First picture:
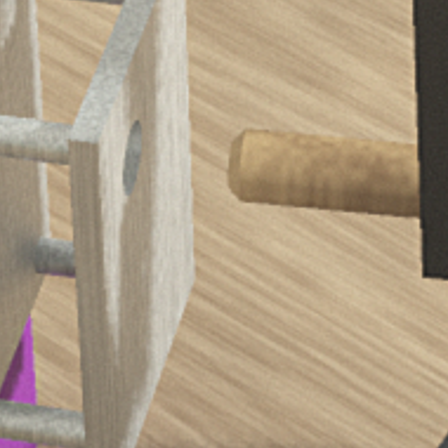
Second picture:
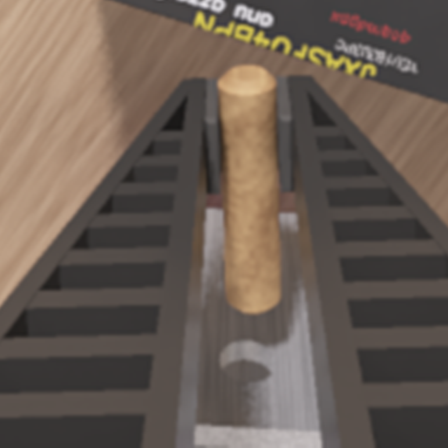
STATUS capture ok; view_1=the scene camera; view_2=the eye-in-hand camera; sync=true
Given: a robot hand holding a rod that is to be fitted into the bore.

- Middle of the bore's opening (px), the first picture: [132, 158]
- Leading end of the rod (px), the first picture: [230, 163]
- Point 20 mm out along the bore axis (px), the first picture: [290, 178]
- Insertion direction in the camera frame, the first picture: [-0.96, -0.12, 0.24]
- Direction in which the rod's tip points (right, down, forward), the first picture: [-0.99, -0.09, 0.15]
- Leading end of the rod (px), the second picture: [253, 302]
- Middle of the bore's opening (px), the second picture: [247, 361]
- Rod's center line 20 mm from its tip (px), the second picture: [250, 192]
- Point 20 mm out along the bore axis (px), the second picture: [256, 258]
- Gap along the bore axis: 12.5 mm
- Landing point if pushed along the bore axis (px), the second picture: [248, 366]
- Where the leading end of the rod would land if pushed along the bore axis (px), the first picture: [132, 150]

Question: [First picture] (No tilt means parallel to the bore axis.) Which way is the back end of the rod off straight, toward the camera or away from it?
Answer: Away from the camera, by 5°.

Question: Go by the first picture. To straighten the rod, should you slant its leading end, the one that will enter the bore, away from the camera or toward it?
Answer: away

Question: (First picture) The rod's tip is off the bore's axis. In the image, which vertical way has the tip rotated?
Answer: Down

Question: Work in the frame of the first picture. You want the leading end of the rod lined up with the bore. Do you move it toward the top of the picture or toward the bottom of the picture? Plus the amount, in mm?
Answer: 0.9 mm down

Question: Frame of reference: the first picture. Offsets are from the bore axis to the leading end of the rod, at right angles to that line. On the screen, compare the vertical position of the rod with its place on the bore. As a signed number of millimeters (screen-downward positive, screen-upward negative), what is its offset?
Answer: -0.9 mm

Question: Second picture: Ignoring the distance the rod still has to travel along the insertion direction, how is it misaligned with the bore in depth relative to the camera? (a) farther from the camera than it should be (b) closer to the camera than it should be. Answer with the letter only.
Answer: b

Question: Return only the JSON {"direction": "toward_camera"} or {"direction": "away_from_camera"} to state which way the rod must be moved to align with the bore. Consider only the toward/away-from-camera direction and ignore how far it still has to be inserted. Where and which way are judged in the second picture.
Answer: {"direction": "away_from_camera"}
